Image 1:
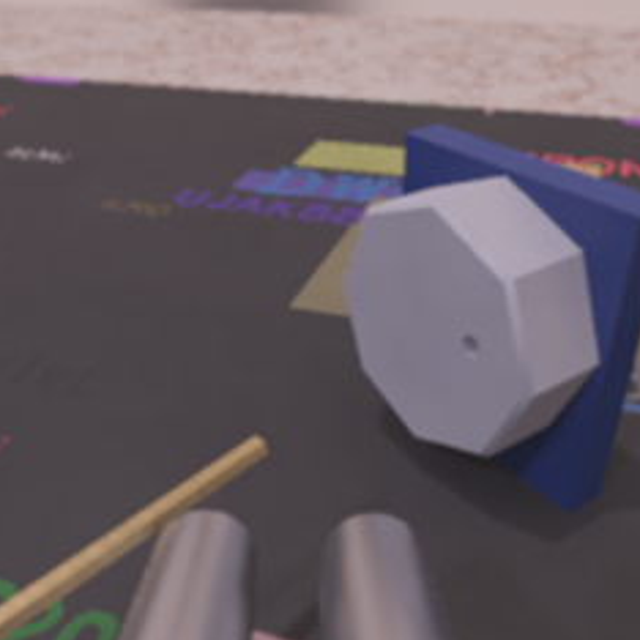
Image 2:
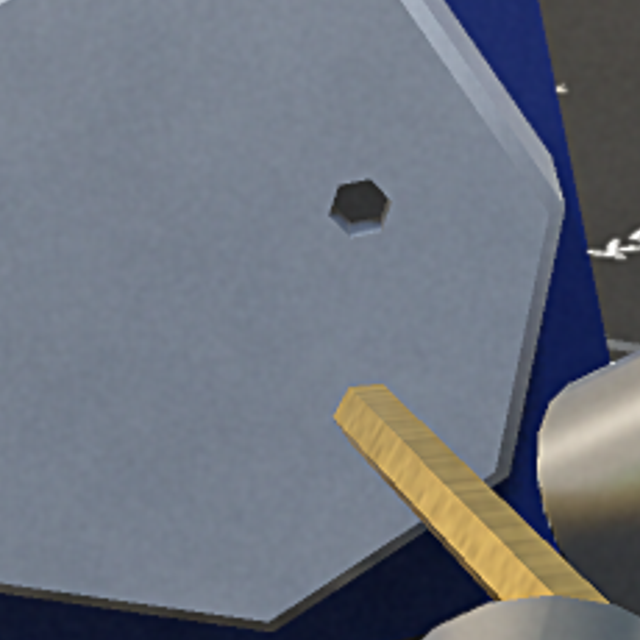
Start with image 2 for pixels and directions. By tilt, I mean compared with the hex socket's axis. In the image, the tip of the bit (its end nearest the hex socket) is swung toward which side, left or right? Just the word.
left

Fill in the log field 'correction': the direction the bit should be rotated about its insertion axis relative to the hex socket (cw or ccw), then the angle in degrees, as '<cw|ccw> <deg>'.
ccw 11

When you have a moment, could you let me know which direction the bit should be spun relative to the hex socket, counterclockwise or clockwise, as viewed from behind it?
Counterclockwise

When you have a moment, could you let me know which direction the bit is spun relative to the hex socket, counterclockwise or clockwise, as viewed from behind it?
Clockwise

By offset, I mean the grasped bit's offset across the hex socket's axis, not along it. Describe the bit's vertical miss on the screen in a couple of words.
Too far down

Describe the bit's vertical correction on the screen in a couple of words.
Move it up

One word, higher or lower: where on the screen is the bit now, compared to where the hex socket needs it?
lower

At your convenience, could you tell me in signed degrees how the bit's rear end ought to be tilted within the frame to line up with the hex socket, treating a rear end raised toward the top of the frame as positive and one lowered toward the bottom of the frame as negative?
-3°

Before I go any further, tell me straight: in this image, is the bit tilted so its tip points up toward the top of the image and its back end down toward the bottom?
No
